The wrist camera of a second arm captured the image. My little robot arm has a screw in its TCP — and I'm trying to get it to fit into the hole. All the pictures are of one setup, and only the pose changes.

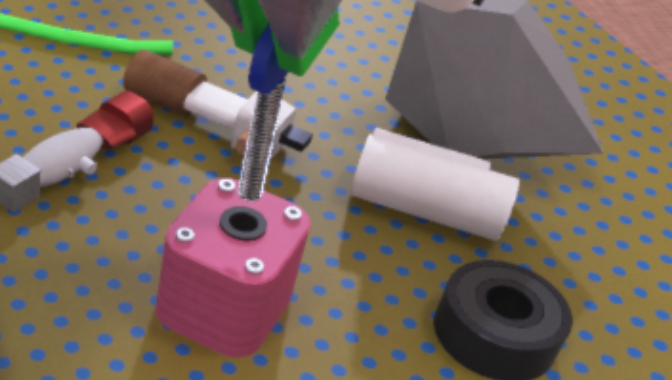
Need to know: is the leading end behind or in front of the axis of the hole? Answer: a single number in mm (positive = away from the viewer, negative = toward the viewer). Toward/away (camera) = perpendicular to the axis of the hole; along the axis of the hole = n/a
0
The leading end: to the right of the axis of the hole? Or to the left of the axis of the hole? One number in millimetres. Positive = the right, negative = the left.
0
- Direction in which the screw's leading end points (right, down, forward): [-0.08, 0.74, 0.67]

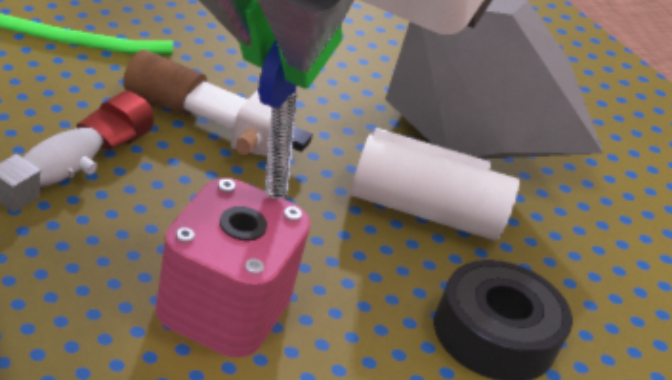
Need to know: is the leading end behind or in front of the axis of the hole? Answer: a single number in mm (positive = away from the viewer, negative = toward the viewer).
14
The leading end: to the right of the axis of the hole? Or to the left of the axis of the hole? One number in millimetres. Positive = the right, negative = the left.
6
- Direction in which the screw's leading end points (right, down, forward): [0.04, 0.69, 0.73]

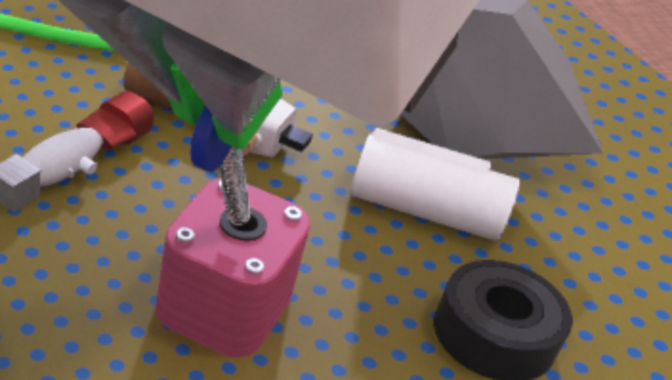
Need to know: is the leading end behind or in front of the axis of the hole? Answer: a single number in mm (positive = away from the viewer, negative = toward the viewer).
-3
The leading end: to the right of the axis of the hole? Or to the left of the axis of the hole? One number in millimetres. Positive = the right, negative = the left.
-2
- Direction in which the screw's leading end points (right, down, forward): [0.16, 0.48, 0.86]

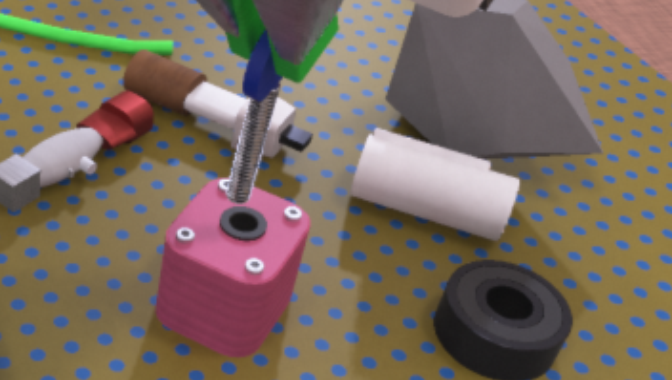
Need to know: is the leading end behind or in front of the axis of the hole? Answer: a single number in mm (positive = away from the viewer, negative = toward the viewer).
-5
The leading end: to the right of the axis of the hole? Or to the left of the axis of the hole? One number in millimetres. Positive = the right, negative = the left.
-3
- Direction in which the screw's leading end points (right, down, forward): [-0.11, 0.70, 0.70]

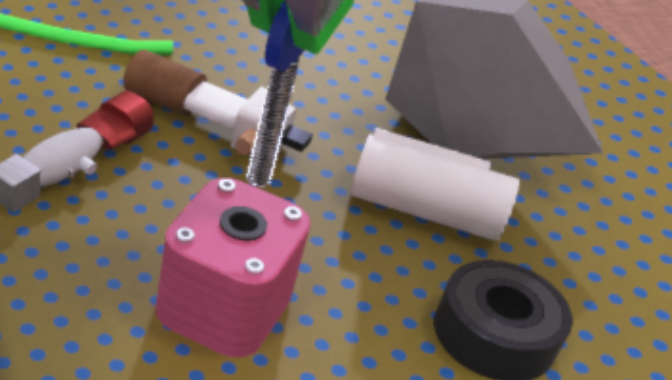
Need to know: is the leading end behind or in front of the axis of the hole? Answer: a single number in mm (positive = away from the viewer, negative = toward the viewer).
3
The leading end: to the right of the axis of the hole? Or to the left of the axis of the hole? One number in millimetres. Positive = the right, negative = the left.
1
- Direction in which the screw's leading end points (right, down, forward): [-0.11, 0.78, 0.61]

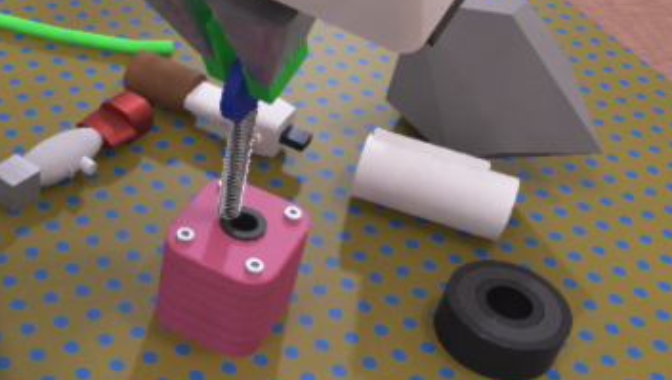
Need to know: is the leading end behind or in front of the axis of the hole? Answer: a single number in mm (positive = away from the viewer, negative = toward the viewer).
2
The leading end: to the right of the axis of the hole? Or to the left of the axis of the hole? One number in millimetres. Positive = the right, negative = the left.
-4
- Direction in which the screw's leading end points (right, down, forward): [-0.05, 0.71, 0.70]
